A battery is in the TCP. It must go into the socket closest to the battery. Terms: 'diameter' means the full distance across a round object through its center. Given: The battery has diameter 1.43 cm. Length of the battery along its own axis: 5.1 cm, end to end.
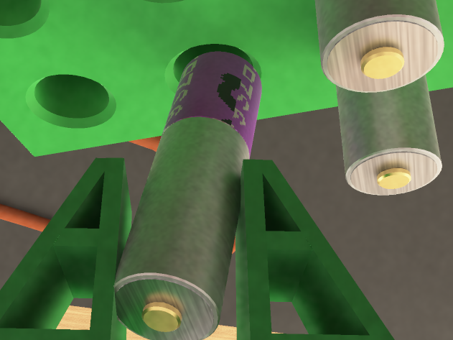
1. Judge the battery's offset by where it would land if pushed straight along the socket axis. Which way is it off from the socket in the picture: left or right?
Right

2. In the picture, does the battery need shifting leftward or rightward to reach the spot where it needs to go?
It needs shifting leftward.

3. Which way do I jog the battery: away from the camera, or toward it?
away

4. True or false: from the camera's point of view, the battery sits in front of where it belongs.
True

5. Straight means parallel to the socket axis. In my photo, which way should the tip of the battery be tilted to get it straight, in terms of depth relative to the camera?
Toward the camera

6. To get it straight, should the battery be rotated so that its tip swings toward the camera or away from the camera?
Toward the camera

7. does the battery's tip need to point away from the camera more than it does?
no

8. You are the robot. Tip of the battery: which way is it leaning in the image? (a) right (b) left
a

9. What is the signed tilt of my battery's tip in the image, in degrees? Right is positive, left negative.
8.9°

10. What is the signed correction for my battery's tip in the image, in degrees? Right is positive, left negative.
-8.9°
